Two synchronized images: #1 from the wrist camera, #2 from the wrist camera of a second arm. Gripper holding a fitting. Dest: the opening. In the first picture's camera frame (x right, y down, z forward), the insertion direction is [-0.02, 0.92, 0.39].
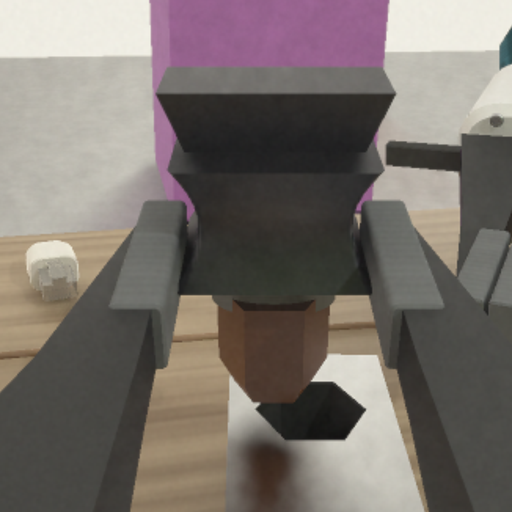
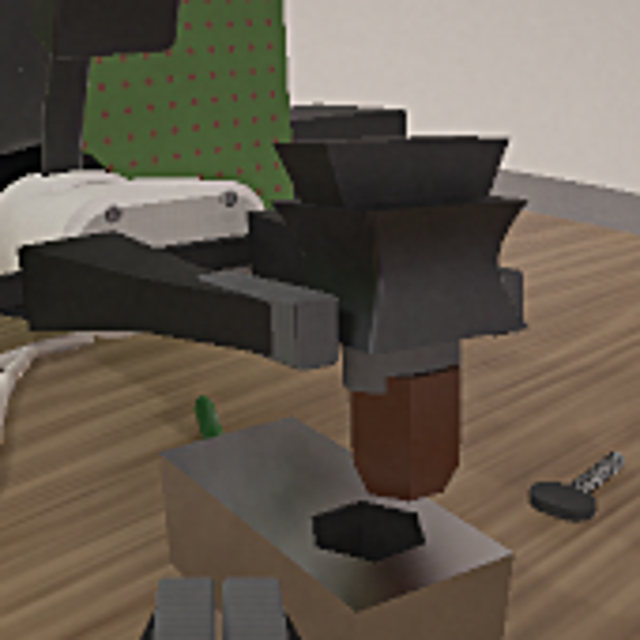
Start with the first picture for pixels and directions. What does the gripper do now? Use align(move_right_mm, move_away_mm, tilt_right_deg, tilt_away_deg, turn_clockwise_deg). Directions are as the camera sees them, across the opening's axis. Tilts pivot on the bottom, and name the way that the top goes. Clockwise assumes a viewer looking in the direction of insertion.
align(8.6, 0.6, 1, 5, -1)
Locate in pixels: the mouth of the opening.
(310, 409)
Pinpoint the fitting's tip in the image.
(273, 380)
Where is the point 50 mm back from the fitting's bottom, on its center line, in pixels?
(274, 166)
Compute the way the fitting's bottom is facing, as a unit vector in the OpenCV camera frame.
[0.00, 0.88, 0.47]
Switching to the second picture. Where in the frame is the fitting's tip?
(404, 485)
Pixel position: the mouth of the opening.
(367, 529)
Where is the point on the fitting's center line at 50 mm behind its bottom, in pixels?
(398, 228)
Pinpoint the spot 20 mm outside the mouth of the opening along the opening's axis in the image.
(369, 435)
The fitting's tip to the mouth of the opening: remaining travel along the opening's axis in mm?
7.3 mm
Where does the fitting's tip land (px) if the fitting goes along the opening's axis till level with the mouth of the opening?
(402, 518)
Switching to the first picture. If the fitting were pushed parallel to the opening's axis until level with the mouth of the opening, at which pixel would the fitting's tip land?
(272, 408)
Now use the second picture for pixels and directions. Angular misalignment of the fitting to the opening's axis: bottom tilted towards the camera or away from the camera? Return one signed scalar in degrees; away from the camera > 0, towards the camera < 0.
-4.7
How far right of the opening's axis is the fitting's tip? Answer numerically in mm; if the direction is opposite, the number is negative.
6.9
